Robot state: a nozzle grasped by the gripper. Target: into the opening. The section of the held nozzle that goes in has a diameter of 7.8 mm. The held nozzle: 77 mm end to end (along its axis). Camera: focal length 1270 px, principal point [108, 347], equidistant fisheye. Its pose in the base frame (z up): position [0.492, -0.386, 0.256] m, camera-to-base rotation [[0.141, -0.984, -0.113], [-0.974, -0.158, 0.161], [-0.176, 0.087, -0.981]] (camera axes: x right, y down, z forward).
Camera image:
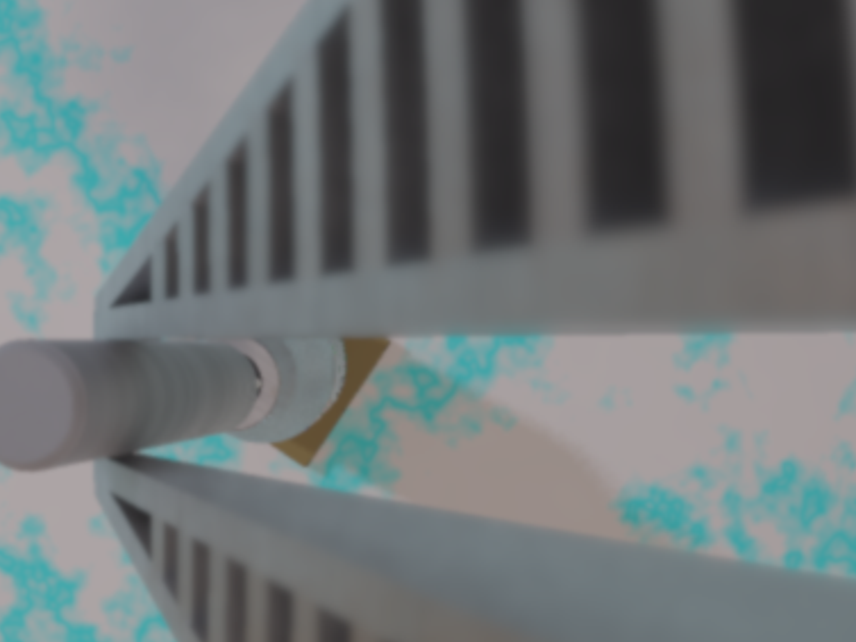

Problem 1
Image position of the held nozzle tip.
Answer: [255, 383]
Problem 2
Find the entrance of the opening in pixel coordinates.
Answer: [231, 382]
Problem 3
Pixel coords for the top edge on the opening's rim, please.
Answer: [231, 350]
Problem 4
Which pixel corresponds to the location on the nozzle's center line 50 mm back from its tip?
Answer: [130, 395]
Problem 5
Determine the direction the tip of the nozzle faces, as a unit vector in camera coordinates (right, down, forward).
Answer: [0.39, 0.00, 0.92]
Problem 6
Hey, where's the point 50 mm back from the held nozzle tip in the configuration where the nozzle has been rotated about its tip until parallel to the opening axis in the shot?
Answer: [191, 412]
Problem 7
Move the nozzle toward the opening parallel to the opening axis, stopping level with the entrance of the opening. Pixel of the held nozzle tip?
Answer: [257, 382]
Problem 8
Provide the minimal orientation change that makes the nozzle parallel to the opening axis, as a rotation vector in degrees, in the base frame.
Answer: [8, -1, 0]
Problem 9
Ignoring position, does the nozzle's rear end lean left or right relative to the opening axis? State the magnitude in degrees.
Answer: Left, 8 deg
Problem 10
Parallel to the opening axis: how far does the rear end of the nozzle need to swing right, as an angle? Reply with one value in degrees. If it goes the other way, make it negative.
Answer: 8
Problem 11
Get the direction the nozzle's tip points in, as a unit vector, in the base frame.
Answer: [-0.05, -0.23, -0.97]
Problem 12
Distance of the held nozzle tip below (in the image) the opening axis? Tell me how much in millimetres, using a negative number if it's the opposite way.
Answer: 0.0
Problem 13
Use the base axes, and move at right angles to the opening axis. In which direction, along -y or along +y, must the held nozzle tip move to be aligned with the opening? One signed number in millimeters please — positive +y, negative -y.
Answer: 4.0
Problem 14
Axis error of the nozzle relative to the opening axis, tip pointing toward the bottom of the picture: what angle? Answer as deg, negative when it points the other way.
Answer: 2
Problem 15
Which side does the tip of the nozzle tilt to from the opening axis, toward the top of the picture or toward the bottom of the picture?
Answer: Down
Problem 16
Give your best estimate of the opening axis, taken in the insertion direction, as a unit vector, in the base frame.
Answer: [-0.04, -0.09, -1.00]
